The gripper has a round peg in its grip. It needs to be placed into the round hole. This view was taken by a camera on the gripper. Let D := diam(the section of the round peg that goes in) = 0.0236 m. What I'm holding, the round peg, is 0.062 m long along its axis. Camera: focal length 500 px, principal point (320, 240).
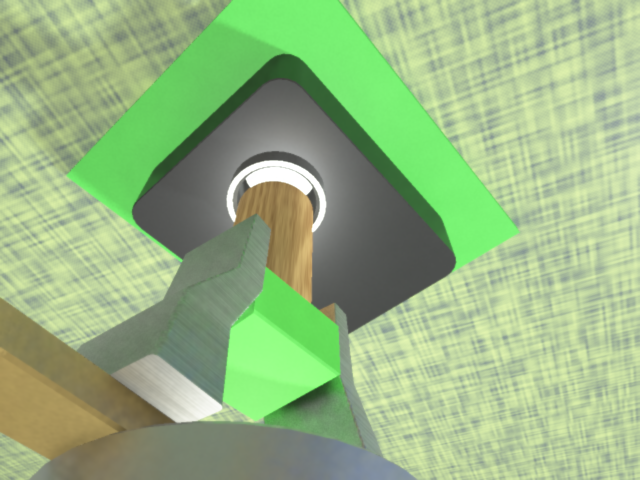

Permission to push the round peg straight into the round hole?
Yes. It's lined up and straight, so push it straight in.
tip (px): (275, 213)
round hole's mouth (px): (276, 205)
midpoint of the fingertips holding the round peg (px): (269, 286)
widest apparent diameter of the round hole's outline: 80 px
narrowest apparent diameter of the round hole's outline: 67 px
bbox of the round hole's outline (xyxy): [236, 169, 316, 237]
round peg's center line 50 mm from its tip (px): (260, 330)
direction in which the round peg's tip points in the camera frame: [0.00, -0.59, 0.81]
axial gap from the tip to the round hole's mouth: 4.9 mm
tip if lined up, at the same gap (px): (275, 213)
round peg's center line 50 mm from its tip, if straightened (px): (260, 330)
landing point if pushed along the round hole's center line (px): (276, 205)
